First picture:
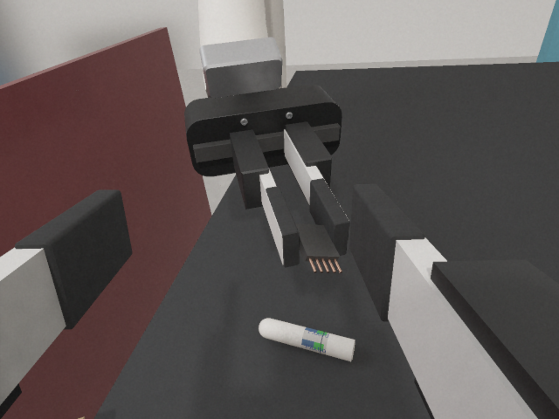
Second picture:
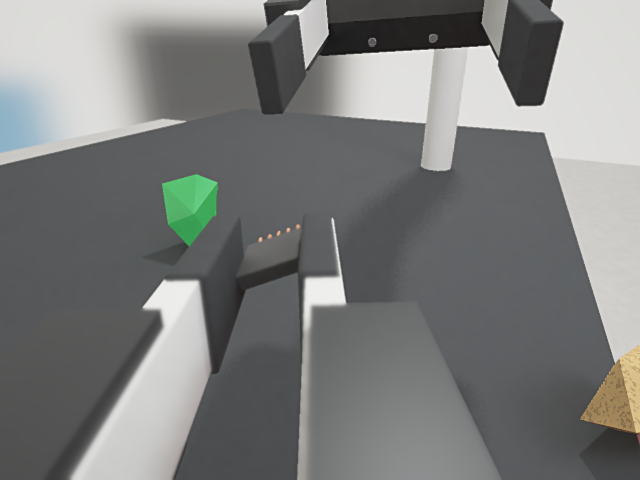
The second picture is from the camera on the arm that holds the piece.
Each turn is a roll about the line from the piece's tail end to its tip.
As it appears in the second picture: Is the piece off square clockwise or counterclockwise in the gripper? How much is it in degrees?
Counterclockwise, 19 degrees
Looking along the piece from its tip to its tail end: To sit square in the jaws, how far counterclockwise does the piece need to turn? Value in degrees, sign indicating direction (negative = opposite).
19
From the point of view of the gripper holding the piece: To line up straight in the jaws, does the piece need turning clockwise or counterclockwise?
Clockwise
